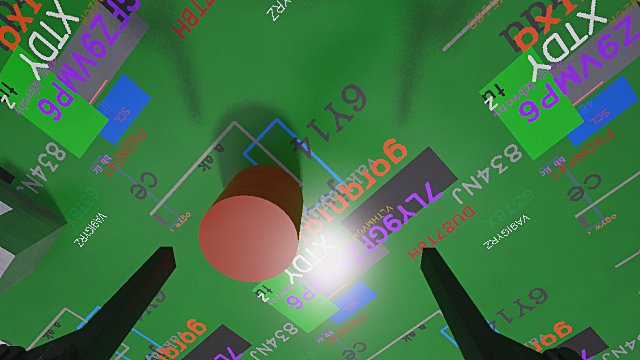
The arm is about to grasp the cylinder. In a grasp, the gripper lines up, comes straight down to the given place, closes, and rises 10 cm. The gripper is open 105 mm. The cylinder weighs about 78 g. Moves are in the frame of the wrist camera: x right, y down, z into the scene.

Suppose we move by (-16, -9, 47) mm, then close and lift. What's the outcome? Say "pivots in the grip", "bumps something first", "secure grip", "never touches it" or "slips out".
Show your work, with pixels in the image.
Open fingertips: (185, 220) and (367, 221)
Their height above the table: 19 mm
Way in: clear.
The fingers overlap it by 28 mm from their tips.
Width at the pads: 48 mm
Once gripped, the pads press on it head-on.
Weight: about 78 g
Center of mass: (257, 218), 4 mm horizontally from the middle of where it's gripped
The pads can hold that.
Answer: secure grip
